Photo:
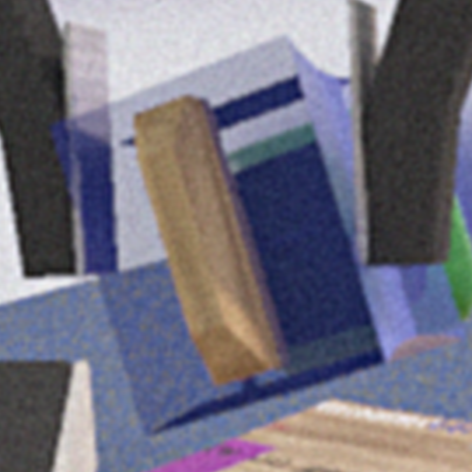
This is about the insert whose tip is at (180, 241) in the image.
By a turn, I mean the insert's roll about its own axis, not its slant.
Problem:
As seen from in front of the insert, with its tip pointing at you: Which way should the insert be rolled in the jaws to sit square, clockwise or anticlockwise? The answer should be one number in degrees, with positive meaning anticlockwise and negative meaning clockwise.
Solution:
-16
